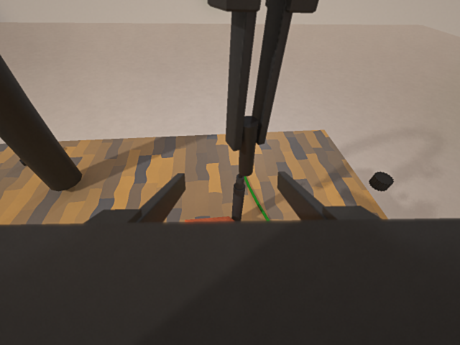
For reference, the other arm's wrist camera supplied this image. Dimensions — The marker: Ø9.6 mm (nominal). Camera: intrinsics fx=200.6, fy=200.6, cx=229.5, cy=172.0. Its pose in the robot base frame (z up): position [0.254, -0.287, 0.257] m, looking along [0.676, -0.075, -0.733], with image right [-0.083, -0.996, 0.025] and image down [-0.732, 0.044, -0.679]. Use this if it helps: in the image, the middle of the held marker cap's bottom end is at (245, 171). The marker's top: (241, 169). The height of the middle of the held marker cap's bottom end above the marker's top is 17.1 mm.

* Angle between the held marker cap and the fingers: 10°
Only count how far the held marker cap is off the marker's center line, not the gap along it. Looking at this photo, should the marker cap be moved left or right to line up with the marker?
It should be moved left.
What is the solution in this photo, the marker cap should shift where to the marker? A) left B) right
A
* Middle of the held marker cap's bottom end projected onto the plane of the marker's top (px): (244, 183)
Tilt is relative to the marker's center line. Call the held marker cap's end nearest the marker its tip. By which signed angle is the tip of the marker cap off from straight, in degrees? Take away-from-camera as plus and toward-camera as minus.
+5°
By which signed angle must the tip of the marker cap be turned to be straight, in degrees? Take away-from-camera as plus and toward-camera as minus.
-5°
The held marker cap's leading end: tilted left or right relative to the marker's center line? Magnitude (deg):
Right, 2°
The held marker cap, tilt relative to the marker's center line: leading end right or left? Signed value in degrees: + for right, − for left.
2
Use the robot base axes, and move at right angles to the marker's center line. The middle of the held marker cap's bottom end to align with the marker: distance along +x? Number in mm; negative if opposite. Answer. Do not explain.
18
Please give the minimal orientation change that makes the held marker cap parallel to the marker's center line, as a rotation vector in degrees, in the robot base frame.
[3, 5, 0]
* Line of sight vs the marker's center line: 44°
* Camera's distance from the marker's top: 20.3 cm
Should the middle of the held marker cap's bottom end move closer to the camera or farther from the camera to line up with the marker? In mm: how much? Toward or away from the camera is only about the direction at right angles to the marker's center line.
Farther, 17 mm
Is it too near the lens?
Yes
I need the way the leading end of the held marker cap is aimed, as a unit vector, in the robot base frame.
[0.08, -0.06, -0.99]
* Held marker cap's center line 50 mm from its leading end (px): (248, 126)
